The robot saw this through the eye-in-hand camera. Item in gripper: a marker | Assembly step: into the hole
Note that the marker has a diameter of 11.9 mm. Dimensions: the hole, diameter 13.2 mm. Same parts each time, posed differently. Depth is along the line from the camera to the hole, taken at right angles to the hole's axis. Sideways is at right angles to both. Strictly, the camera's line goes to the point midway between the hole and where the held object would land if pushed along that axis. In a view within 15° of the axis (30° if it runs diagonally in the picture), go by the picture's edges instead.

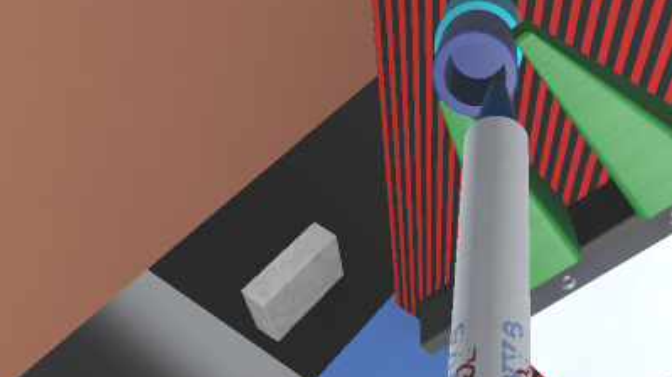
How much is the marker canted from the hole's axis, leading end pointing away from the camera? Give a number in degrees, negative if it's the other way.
-21

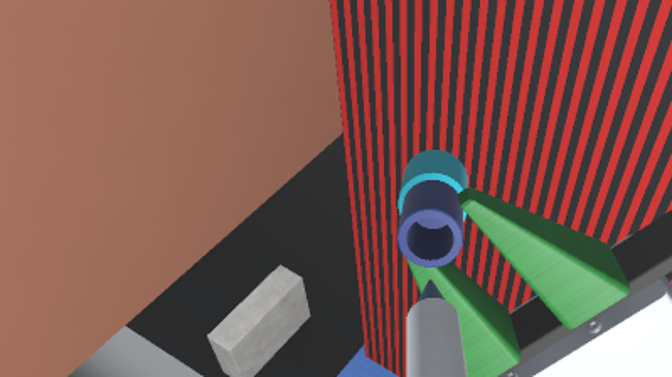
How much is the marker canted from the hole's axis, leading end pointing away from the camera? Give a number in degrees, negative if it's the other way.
4
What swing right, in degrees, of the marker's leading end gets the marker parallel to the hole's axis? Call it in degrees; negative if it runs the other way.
4

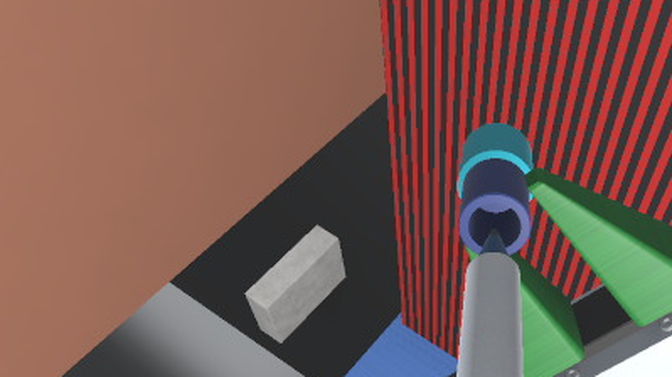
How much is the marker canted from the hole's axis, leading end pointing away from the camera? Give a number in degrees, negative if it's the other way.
0
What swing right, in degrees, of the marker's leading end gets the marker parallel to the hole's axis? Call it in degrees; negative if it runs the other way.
0

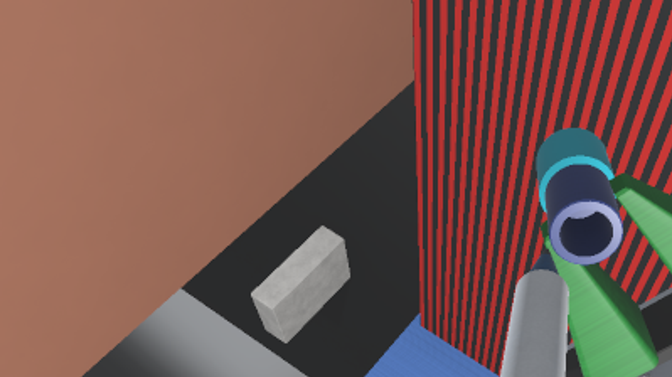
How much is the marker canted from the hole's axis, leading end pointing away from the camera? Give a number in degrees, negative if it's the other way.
3
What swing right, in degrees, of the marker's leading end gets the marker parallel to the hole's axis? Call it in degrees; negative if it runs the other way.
-5

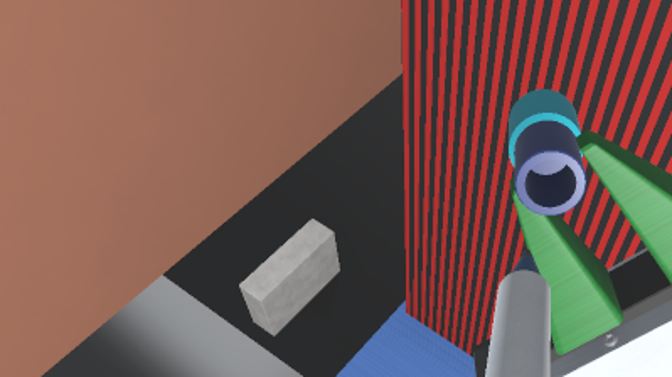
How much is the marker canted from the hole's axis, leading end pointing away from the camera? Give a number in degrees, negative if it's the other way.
3
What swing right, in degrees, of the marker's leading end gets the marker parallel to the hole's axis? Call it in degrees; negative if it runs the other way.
-3

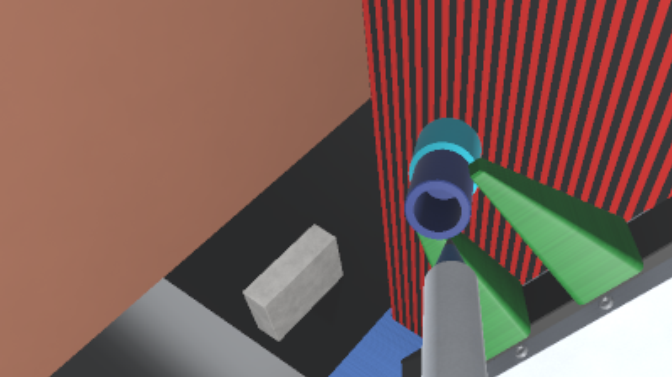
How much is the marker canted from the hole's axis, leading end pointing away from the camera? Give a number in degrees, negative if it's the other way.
2
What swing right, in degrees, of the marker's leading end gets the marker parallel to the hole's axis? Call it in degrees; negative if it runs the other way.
5

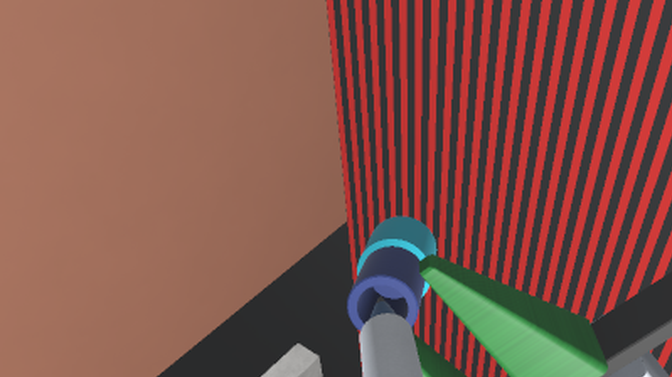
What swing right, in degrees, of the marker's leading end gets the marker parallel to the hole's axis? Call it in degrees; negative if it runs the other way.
11

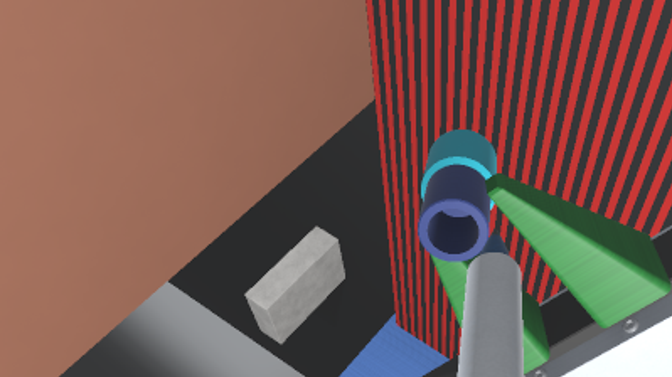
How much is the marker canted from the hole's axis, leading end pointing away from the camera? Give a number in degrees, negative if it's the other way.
0
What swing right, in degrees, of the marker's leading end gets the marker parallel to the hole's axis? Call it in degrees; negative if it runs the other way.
0
